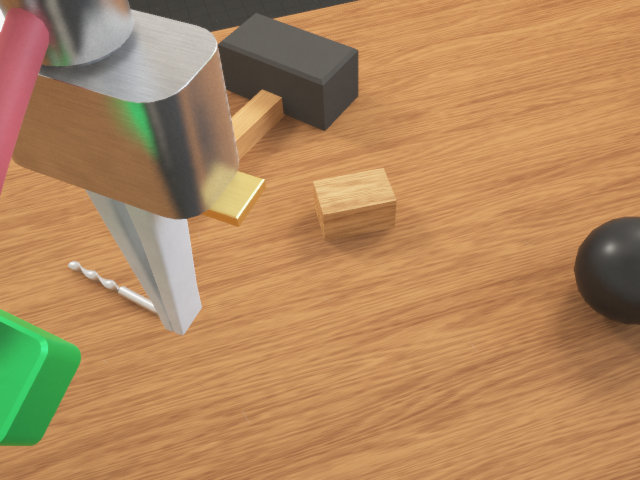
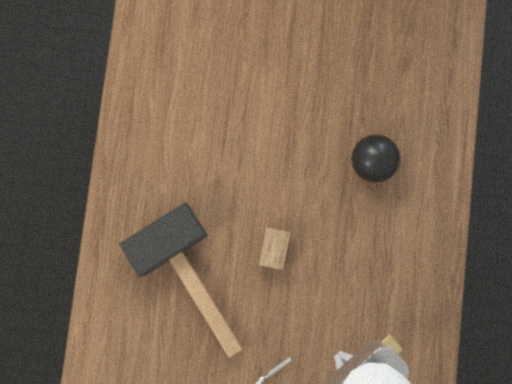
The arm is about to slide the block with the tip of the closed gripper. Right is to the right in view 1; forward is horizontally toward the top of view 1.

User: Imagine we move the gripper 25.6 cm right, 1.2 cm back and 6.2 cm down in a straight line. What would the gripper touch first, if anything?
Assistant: Nothing
